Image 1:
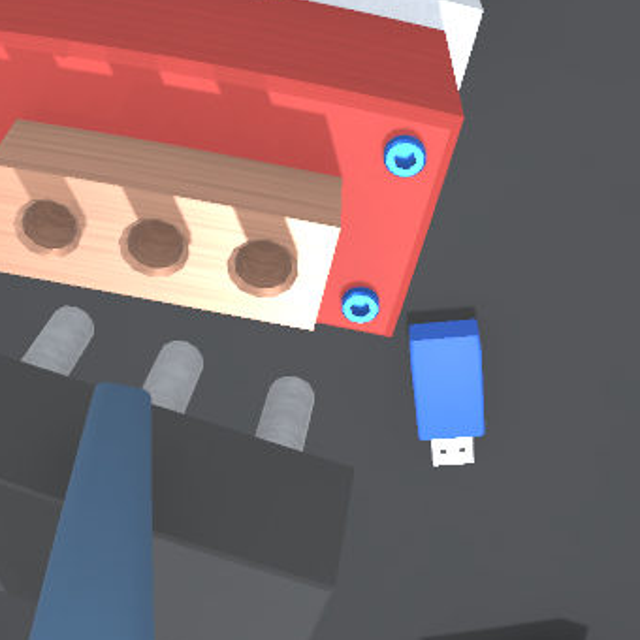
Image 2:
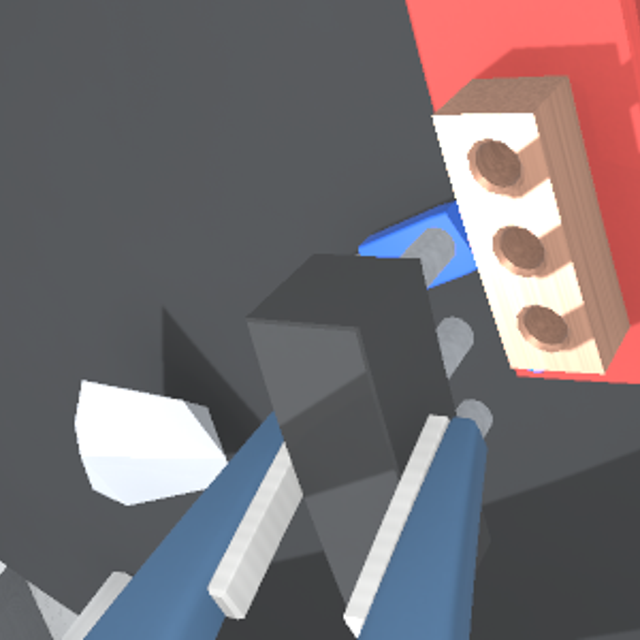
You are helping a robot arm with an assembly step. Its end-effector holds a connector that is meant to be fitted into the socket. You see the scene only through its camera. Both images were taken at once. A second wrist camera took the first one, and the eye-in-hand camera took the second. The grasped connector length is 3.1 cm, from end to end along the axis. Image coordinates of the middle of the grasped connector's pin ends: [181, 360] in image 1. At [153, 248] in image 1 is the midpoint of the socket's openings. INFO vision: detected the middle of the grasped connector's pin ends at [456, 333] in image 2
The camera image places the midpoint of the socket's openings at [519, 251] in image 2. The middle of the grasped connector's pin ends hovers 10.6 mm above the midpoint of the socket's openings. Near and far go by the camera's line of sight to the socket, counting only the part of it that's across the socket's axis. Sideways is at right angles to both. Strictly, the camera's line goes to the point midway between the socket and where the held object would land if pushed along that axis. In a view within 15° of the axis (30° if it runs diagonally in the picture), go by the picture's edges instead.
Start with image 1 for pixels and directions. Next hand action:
Tilt the connector's tail end 7 degrees to the right and 6 degrees away from the viewer, pivoting on its leading end. Twist it 4 degrees anticlockwise, as seen from its tail end. Shift the connector 5.9 mm to the left and 5.2 mm toward the viewer. Then push it straight in.
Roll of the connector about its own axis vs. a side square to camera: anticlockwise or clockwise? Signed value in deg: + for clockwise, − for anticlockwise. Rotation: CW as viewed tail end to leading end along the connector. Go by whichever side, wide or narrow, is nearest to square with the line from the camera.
-9
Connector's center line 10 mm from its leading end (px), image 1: [155, 416]
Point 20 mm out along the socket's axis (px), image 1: [115, 369]
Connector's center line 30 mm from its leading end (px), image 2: [351, 480]
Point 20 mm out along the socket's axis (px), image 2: [449, 347]
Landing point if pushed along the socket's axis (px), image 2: [492, 285]
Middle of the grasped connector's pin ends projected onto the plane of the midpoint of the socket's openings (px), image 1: [195, 298]
